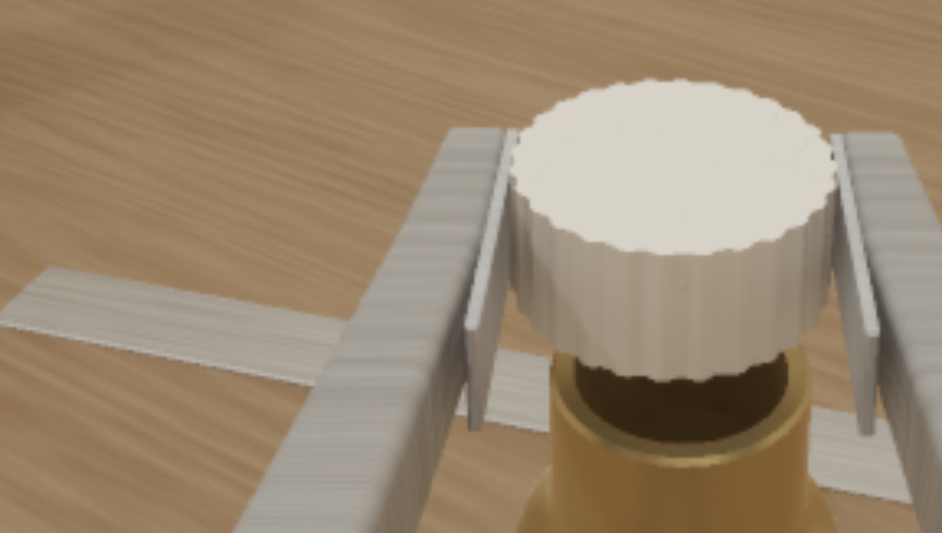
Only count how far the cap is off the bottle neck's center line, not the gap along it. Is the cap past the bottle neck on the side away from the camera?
Yes
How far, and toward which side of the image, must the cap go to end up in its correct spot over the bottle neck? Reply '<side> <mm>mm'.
right 1mm
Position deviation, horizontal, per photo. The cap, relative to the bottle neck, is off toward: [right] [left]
Left
